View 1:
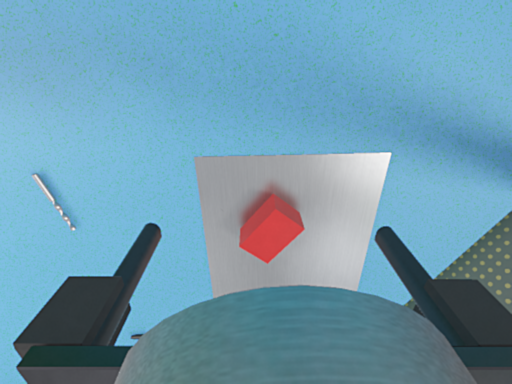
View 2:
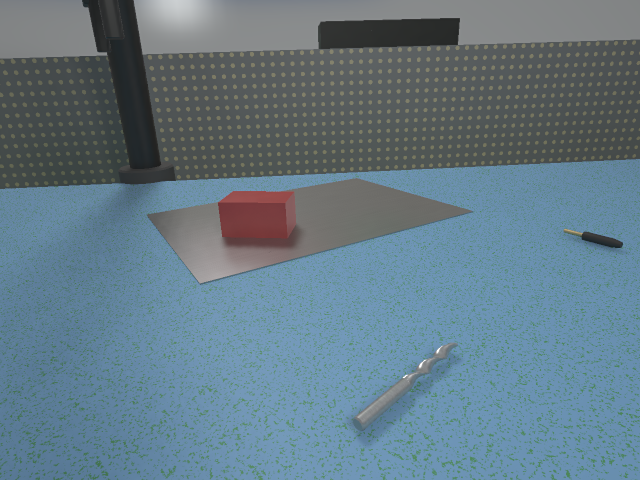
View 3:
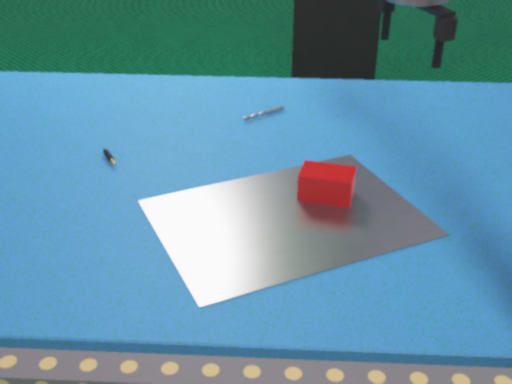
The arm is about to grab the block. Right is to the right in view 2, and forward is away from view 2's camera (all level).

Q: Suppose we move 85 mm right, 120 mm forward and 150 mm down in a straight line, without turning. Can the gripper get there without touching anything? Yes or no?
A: No
